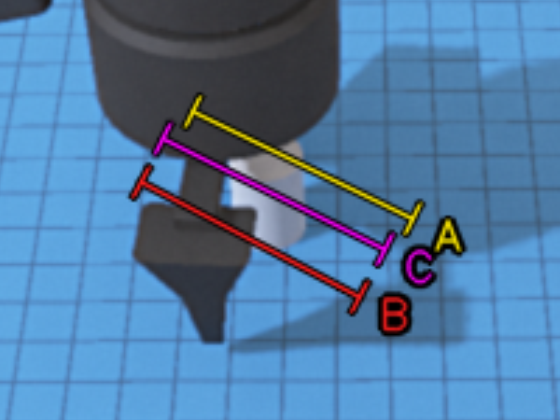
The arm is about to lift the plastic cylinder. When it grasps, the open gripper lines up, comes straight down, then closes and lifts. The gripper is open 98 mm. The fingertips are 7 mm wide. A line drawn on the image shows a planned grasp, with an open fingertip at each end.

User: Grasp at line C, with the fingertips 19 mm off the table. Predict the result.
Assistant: It's held firmly, and lifts cleanly.
